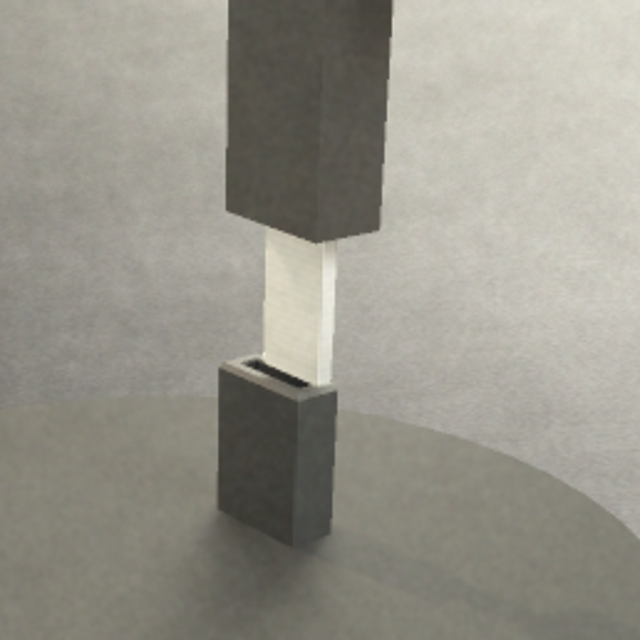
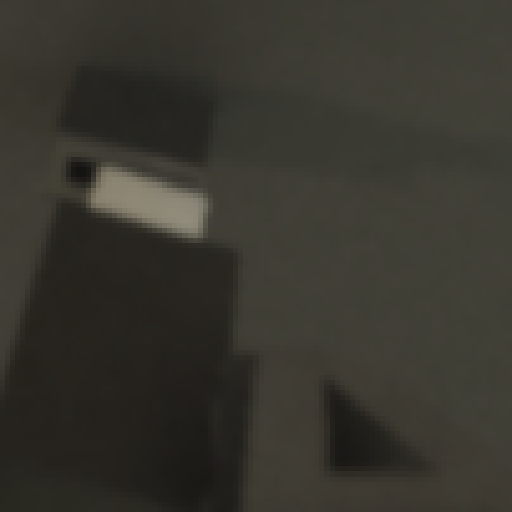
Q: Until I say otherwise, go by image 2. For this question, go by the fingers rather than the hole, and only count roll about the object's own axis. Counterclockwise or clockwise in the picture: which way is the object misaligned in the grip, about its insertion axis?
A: clockwise
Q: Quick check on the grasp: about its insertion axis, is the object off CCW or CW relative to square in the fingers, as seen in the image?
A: CW
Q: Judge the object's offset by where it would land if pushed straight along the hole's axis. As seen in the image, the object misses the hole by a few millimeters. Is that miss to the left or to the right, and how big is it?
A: To the right, 1.8 mm
